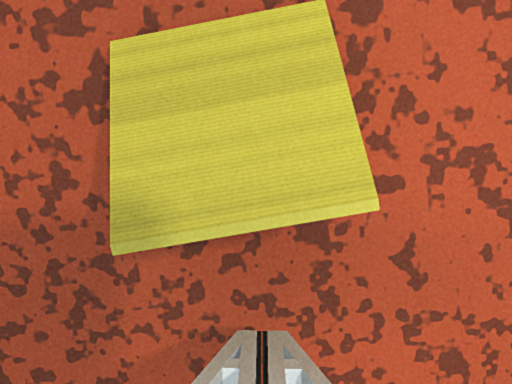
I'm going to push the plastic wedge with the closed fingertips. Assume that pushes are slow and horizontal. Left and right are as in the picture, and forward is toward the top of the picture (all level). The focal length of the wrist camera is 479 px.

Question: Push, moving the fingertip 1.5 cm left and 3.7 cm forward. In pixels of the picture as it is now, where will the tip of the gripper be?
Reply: (191, 187)

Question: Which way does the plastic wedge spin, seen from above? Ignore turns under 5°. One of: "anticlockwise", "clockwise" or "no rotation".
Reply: clockwise
